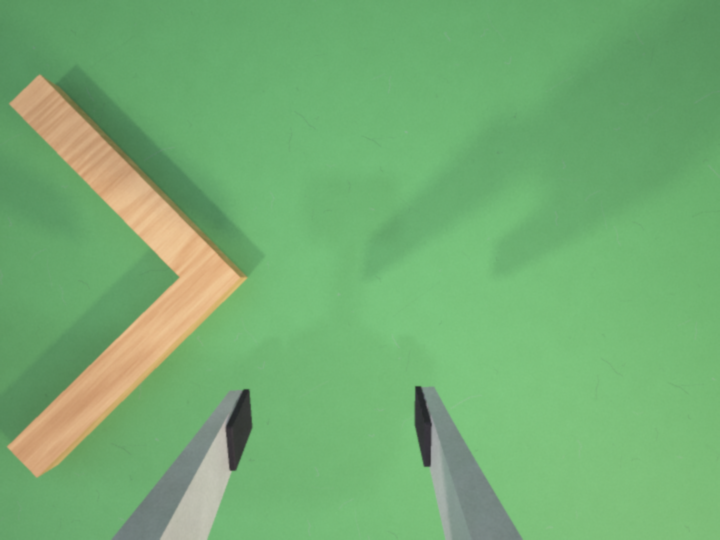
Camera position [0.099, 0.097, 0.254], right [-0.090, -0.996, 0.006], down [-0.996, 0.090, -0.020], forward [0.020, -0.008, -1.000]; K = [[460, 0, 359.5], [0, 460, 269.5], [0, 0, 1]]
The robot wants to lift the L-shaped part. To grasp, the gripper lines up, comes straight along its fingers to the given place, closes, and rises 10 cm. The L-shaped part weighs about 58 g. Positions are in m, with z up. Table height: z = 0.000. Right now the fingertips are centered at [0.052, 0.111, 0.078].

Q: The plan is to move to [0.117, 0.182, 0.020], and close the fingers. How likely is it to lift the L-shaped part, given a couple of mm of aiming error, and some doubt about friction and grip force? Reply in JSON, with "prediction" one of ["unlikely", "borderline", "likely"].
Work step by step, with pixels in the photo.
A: Open fingertips: [126, 260] and [248, 258]
Their height above the table: 0.020 m
Way in: clear.
Between the pads: nothing. They close 0.002 m short of it.
Answer: {"prediction": "unlikely"}

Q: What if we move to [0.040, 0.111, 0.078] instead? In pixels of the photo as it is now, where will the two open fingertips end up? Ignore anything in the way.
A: [253, 437] and [416, 434]

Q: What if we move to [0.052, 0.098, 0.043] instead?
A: [297, 383] and [433, 381]

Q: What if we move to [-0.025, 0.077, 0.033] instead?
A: [358, 536] and [489, 534]

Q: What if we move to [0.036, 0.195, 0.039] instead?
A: [91, 435] and [226, 432]

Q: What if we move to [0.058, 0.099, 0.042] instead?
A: [293, 370] and [429, 367]

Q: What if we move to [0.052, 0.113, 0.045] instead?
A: [262, 387] and [400, 385]

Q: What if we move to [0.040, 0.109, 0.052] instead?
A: [271, 417] and [413, 414]
